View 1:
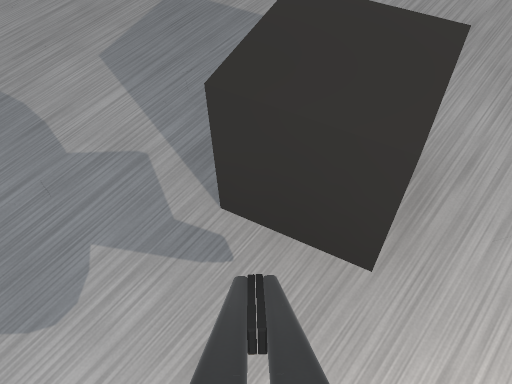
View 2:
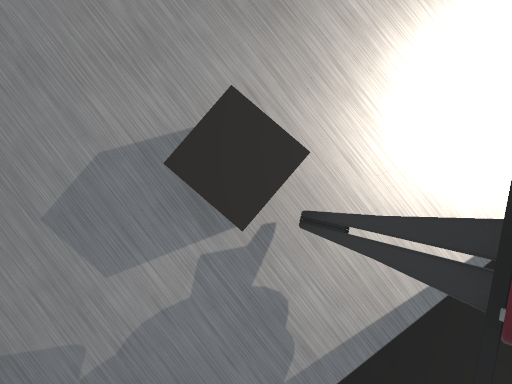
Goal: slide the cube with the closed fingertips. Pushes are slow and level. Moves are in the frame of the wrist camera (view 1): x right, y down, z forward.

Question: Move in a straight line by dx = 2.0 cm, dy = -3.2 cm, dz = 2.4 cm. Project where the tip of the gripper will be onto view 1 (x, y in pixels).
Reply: (313, 176)

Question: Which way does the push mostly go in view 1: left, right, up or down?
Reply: up

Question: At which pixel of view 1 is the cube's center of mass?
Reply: (332, 126)

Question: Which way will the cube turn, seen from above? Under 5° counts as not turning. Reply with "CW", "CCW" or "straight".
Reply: straight
